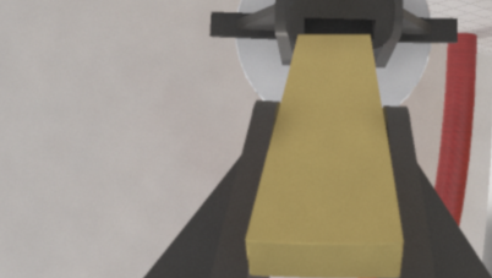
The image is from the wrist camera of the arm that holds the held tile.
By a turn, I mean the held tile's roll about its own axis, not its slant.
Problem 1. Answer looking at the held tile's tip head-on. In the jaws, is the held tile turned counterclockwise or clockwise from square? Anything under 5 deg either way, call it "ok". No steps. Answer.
ok

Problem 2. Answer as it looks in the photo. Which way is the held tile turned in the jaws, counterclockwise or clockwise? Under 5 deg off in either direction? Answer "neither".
neither

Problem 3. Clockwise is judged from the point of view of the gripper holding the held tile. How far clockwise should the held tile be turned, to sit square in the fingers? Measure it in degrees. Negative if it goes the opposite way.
2

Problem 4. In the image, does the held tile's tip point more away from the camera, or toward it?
Away

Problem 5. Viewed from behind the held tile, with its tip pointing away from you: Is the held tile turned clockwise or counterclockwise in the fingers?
Counterclockwise
